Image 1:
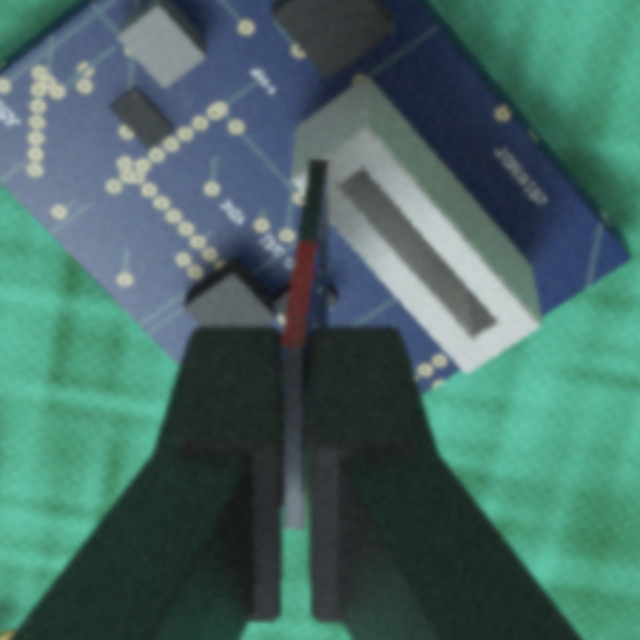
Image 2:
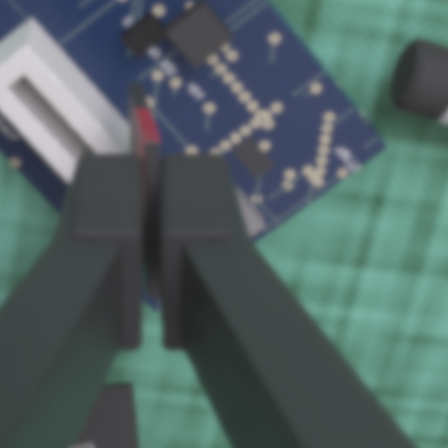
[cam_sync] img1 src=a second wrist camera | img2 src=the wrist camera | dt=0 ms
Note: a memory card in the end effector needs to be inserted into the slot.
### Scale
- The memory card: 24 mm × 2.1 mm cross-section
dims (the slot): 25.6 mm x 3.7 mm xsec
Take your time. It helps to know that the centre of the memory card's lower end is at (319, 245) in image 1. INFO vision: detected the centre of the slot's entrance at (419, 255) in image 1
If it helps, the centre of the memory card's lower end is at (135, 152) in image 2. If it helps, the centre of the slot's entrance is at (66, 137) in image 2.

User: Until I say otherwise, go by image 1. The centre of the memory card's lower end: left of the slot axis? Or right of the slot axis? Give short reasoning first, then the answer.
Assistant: Leading end at (319, 245), slot at (419, 255)
Gap along the axis ≈ 1.7 mm
Pushed straight in, it lands at (319, 238)
Its miss has a component of 99.5 px left
Scale that way ≈ 8.73 px/mm
Offset = 99.5 / 8.73 = 11.4 mm
Answer: left
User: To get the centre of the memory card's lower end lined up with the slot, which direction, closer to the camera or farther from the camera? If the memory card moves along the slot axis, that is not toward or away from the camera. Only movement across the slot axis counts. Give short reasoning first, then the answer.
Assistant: Image 1: leading end at (319, 245), slot at (419, 255)
Image 2: leading end at (135, 152), slot at (66, 137)
Let g be the gap along the axis, d the offset away from image 1's camera, and s the offset to the right in image 1
s ≈ -11.4 mm
In image 1 it looks -1.8 mm out along the axis: 0.5 g + 0.86 d + 0.05 s = -1.8
In image 2 it looks 1.4 mm out along the axis: 0.42 g - 0.9 d + 0.13 s = 1.4
Solving: g = 1.7 mm, d = -2.4 mm
Answer: farther
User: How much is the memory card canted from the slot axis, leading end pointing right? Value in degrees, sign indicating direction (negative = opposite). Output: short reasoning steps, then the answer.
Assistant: Leading end at (319, 245)
30 mm back along its center line: (295, 428)
If it were straight, that would be at (314, 398)
The difference has a component of 21.3 px left
At about 10.15 px/mm, that's 21.3 / 10.15 = 2.1 mm
Its rear end leans asin(2.1 / 30) = 4° that way, so its leading end points right
Answer: +4
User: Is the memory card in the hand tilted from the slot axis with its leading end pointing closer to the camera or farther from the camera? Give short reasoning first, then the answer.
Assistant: If it were straight, the memory card would be seen about 30° from end-on
It's seen about 37° from end-on
Its rear end leans 37 - 30 = 7° farther from the camera, so its leading end points closer to the camera
Answer: closer
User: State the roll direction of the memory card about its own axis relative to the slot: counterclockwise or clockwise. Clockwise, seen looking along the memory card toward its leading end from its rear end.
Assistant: clockwise
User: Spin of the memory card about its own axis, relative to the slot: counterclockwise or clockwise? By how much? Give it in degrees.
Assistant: 39° clockwise
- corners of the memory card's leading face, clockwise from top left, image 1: (309, 157), (328, 158), (328, 328), (310, 327)
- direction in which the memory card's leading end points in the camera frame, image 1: [0.09, -0.51, 0.86]
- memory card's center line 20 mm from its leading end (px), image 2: (146, 193)
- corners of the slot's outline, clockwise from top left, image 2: (7, 88), (24, 75), (124, 183), (107, 195)
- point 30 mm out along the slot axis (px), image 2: (58, 224)
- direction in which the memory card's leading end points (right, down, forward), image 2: [-0.09, -0.16, 0.98]
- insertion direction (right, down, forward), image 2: [-0.03, -0.29, 0.96]
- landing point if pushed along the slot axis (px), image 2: (135, 147)
